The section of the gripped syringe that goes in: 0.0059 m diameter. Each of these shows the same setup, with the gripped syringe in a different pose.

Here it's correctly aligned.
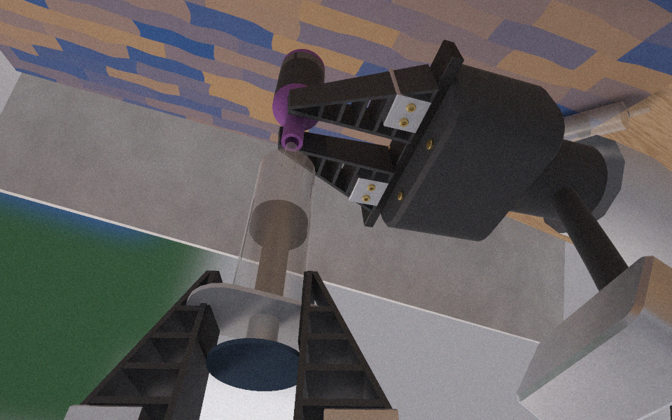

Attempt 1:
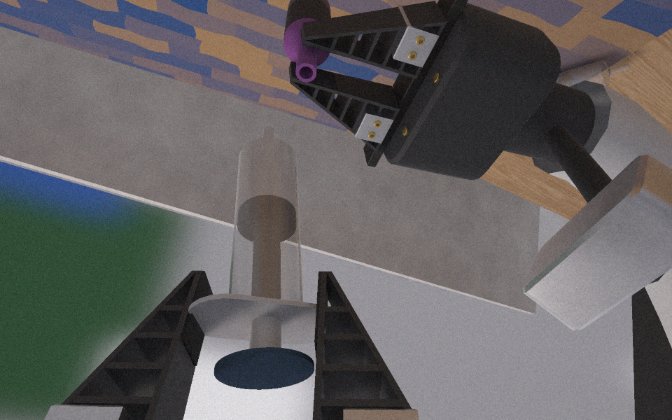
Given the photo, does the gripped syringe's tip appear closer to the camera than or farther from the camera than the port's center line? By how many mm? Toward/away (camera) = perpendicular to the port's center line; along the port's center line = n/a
Farther, 11.9 mm
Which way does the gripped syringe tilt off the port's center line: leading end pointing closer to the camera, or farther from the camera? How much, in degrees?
Closer, 3.3 degrees
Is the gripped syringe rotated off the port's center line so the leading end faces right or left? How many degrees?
Left, 4.4 degrees
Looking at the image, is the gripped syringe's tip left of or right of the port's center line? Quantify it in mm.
Left, 14.2 mm
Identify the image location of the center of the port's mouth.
(306, 72)

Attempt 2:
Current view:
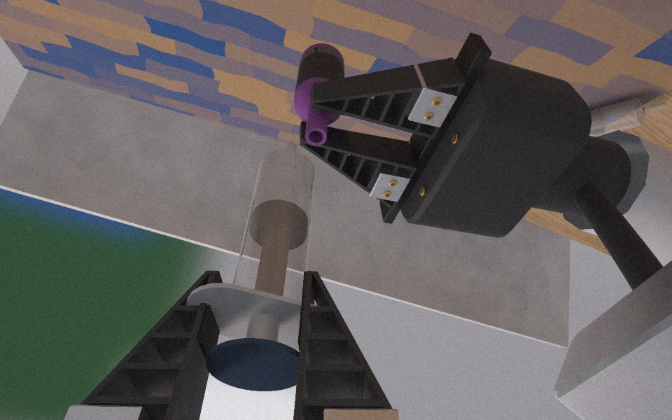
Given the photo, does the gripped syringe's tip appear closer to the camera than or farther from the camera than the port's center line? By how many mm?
Farther, 4.9 mm
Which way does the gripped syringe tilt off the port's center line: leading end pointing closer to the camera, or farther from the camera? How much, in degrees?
0.0 degrees
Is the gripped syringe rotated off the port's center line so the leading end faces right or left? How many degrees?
0.0 degrees
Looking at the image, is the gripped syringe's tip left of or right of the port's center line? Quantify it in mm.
Left, 10.4 mm
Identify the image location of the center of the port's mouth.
(315, 136)

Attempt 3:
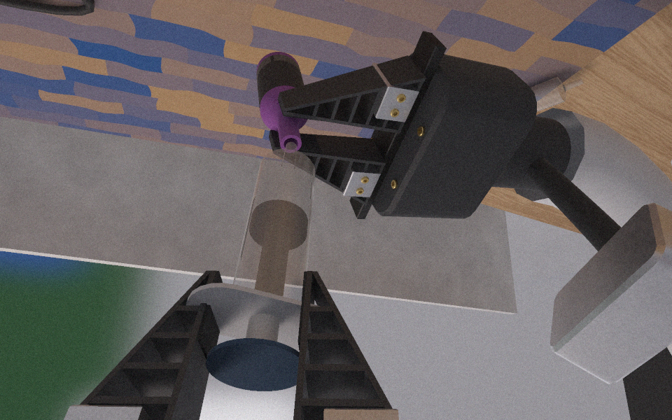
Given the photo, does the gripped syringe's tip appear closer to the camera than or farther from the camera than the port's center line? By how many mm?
Closer, 1.4 mm
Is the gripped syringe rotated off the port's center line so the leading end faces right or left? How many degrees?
Right, 11.0 degrees
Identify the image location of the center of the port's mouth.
(290, 144)

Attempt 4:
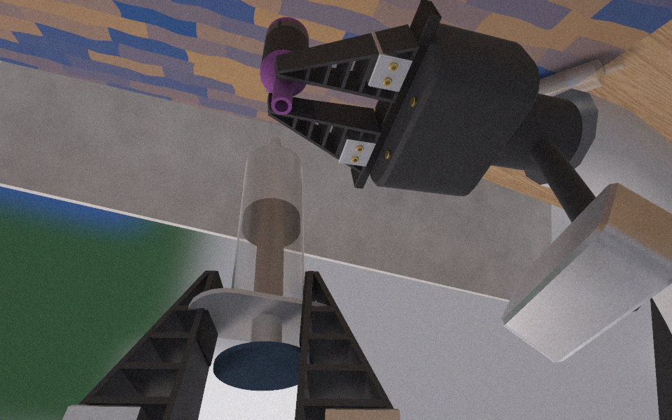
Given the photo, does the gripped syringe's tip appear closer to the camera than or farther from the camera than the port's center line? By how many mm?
Farther, 4.0 mm
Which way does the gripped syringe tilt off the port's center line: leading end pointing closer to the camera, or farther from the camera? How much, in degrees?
Farther, 0.4 degrees
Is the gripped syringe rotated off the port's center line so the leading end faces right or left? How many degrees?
Left, 1.7 degrees
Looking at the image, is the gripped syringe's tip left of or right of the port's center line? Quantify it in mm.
Left, 1.2 mm
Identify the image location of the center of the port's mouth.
(281, 106)

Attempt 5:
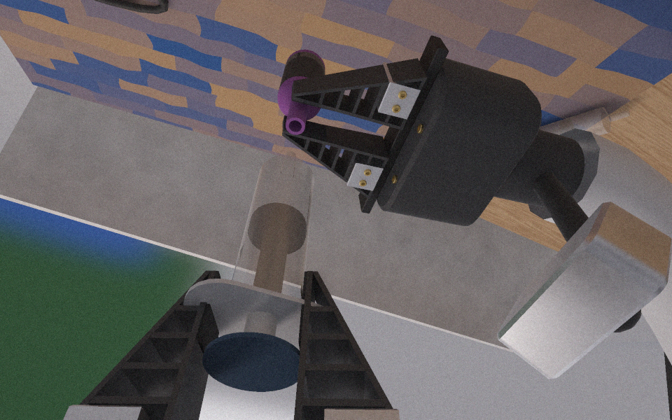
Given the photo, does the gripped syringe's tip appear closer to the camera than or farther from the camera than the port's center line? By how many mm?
Closer, 0.1 mm
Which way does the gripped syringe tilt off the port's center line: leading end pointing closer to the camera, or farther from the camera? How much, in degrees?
0.0 degrees
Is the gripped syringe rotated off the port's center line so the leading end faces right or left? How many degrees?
Left, 0.1 degrees
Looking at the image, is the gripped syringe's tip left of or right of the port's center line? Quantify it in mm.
Right, 0.2 mm
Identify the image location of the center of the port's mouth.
(295, 126)

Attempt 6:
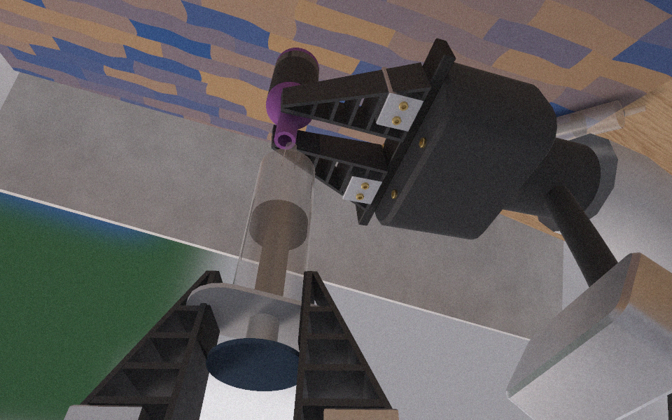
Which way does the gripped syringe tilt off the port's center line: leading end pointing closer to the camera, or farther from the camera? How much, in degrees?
0.0 degrees
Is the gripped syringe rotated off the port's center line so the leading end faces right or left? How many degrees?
0.0 degrees
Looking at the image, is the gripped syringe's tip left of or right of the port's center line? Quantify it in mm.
Right, 3.3 mm
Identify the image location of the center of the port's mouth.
(284, 140)

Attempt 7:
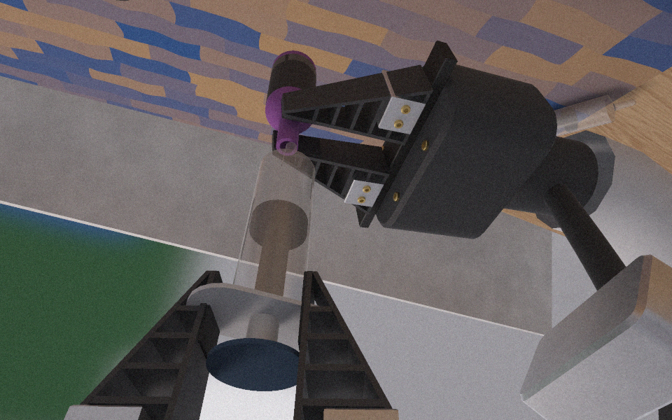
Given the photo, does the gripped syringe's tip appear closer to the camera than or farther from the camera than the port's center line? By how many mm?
Closer, 0.9 mm
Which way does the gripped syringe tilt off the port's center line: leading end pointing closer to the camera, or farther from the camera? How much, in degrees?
Farther, 0.3 degrees
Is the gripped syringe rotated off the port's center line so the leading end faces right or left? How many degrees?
Right, 2.4 degrees
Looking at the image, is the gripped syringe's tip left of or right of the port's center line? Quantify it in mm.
Right, 1.9 mm
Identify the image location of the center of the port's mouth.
(287, 147)
